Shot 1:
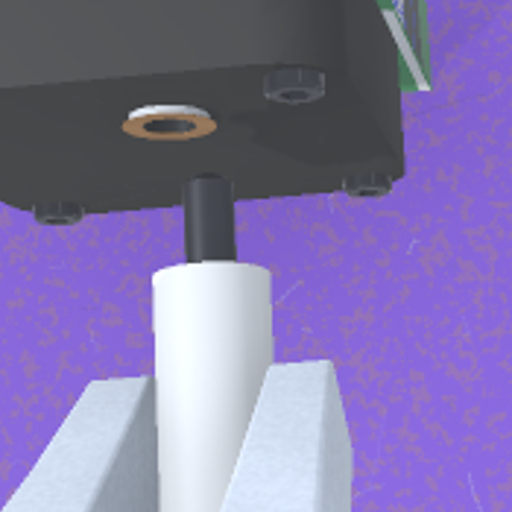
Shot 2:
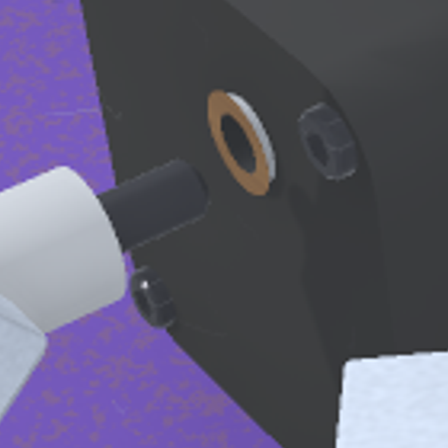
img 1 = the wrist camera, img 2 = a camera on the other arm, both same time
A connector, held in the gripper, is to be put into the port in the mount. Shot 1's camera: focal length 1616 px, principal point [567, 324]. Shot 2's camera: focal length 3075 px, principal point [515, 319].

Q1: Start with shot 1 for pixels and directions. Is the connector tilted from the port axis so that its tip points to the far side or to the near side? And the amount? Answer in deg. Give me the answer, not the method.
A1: Far side, 2°
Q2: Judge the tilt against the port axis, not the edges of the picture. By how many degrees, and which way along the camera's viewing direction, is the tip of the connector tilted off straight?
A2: 2° away from the camera
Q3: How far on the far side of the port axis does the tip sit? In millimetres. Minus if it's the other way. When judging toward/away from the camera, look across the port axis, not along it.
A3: -3
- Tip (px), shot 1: [208, 178]
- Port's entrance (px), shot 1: [169, 126]
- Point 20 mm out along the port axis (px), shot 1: [177, 302]
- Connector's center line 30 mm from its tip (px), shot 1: [218, 449]
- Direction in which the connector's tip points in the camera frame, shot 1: [-0.08, -0.98, 0.18]
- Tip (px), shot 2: [198, 184]
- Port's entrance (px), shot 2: [238, 143]
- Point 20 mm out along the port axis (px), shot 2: [43, 235]
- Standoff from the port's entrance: 7 mm
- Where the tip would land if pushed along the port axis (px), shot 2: [262, 153]
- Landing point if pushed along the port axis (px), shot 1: [205, 119]
